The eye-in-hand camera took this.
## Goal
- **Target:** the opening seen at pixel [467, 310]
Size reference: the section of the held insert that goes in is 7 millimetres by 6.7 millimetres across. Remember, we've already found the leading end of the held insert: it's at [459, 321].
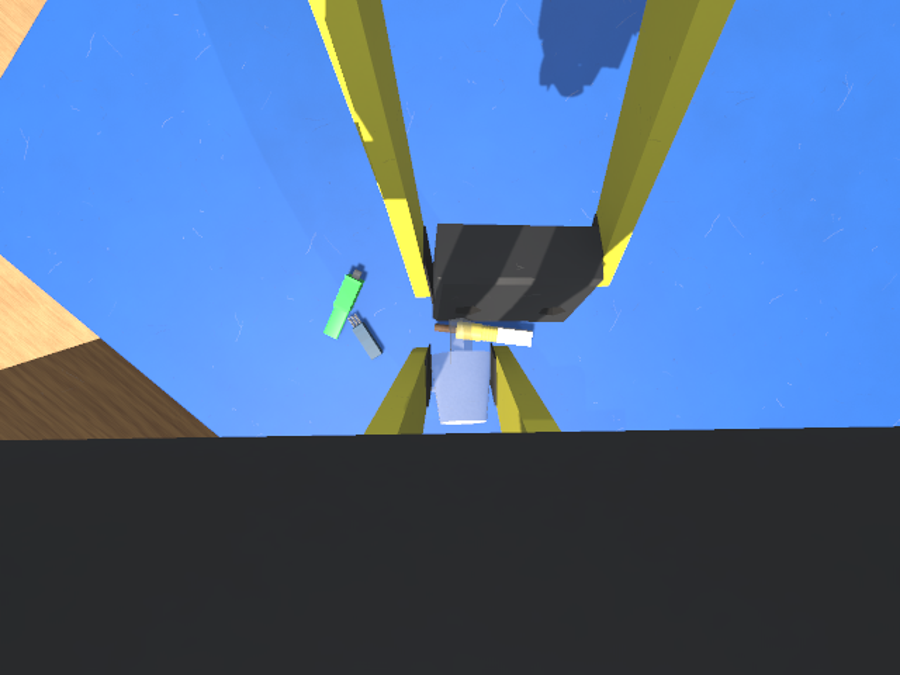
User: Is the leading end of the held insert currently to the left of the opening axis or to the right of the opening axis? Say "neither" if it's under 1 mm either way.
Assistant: Left
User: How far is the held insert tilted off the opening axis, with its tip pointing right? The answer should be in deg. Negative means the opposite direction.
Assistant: -1.2
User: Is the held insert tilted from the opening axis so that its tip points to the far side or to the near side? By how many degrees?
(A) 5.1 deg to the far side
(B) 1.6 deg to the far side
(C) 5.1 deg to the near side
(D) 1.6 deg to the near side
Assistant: A
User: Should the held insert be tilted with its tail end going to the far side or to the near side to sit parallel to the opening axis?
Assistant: Far side
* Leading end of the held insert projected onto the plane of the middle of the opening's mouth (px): [459, 320]
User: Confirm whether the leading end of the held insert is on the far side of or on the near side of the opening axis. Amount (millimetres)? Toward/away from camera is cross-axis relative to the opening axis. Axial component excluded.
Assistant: Far side, 10 mm
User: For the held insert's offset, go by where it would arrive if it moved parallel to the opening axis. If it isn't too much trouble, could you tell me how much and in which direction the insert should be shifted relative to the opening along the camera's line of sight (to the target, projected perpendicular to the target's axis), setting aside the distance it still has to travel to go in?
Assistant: 10 mm toward the camera
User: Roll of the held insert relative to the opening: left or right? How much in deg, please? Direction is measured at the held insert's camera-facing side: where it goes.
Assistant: Can't tell exactly from this view: probably between 18.0 deg left and 12.0 deg right. I'd look again from closer, or from another side.
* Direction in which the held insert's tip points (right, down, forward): [-0.03, -0.94, 0.34]
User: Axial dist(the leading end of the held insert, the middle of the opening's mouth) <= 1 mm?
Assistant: Yes
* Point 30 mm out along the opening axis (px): [469, 413]
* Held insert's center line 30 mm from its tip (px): [463, 417]
